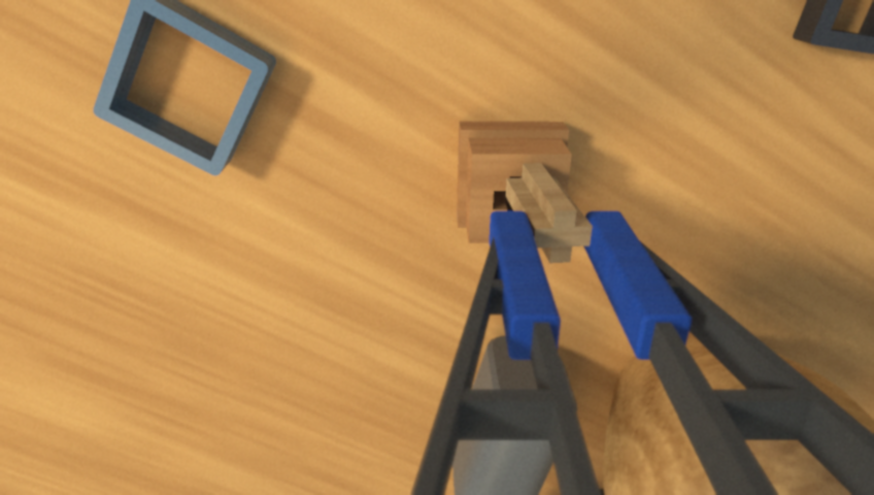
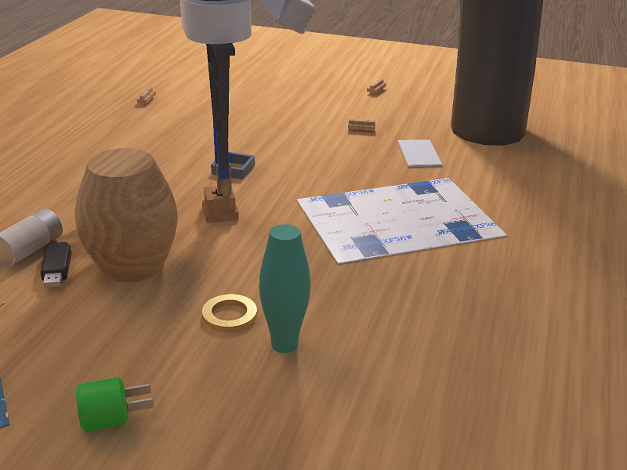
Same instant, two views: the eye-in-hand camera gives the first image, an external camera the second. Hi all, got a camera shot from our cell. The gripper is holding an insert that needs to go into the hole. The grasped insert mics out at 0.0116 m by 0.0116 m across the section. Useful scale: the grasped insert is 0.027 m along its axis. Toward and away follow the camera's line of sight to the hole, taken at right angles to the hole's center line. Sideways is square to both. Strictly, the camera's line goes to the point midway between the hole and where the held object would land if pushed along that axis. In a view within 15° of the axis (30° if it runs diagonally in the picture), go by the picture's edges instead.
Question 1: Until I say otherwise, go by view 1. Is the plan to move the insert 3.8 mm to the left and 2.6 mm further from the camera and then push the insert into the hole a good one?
Not yet. Tilt the insert's rear end 4.3° to the left, pivoting on its tip. Then make that move, and guide it straight in.
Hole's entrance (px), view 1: (518, 200)
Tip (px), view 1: (530, 186)
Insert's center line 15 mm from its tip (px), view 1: (546, 211)
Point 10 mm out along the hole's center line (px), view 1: (524, 217)
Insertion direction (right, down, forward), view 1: [-0.02, -0.46, 0.89]
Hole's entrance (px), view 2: (219, 192)
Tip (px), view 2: (224, 192)
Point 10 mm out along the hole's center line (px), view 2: (218, 181)
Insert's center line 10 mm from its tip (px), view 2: (224, 182)
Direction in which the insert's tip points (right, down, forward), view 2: [-0.04, 0.81, 0.58]
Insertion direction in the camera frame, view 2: [-0.02, 0.86, 0.52]
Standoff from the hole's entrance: 0.6 mm
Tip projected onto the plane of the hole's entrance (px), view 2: (224, 193)
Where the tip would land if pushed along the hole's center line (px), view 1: (529, 185)
